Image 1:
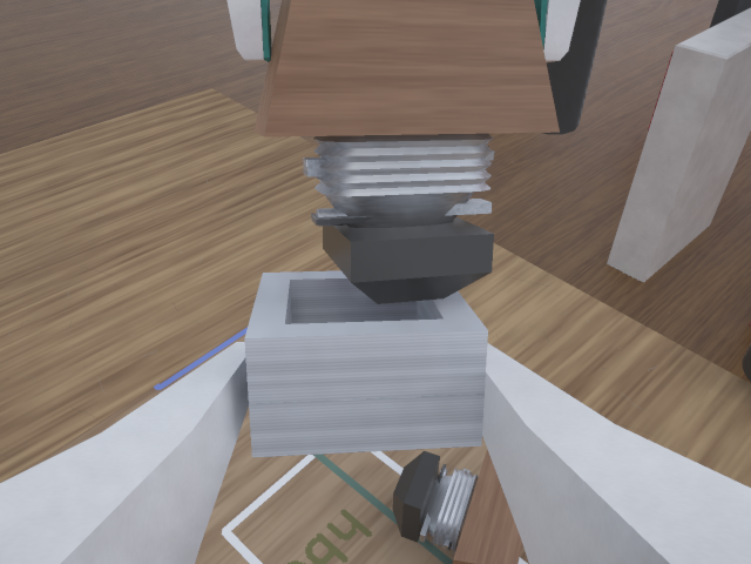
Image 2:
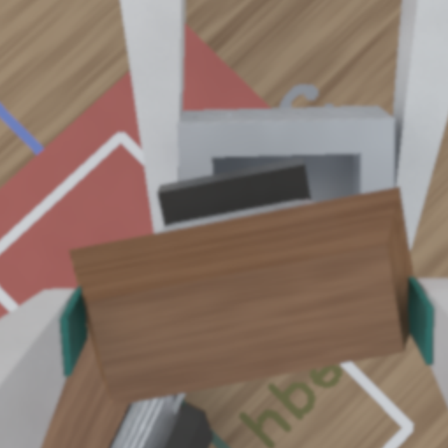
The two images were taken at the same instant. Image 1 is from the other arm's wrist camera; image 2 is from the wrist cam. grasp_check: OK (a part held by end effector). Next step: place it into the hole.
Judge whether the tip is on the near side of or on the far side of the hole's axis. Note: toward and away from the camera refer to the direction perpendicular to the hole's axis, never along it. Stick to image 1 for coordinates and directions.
Far side
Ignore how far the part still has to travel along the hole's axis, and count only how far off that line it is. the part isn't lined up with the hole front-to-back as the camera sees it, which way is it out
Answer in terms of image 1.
back, away from the camera
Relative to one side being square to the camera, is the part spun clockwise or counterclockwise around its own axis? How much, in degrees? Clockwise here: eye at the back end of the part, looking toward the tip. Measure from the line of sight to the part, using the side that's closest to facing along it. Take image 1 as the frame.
Counterclockwise, 18°
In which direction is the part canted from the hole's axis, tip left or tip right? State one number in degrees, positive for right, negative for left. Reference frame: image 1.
0
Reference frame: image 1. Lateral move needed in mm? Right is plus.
-8.8 mm
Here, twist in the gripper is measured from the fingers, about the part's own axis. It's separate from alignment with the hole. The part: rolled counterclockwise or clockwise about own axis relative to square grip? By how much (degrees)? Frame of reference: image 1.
Counterclockwise, 10°
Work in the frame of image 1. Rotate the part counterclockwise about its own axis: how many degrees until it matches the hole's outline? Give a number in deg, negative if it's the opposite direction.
-10
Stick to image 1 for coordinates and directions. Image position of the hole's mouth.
[359, 297]
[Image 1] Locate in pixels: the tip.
[400, 291]
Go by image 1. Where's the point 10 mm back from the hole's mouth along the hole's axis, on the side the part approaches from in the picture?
[359, 251]
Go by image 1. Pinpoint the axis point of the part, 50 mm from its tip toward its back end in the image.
[404, 41]
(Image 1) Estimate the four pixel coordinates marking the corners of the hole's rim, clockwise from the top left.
[290, 279], [417, 276], [443, 319], [284, 324]
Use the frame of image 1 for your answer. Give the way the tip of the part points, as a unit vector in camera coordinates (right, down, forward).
[0.00, 0.96, 0.29]
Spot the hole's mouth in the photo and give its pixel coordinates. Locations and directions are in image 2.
[287, 227]
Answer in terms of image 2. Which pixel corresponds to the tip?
[244, 231]
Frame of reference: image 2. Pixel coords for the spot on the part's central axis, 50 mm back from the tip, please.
[246, 310]
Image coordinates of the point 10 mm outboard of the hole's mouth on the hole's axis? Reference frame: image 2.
[290, 239]
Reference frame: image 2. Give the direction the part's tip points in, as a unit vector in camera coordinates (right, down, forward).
[-0.02, -0.25, 0.97]
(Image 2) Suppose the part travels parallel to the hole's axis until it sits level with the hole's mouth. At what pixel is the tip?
[244, 230]
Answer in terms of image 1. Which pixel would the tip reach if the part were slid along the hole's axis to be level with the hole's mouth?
[400, 295]
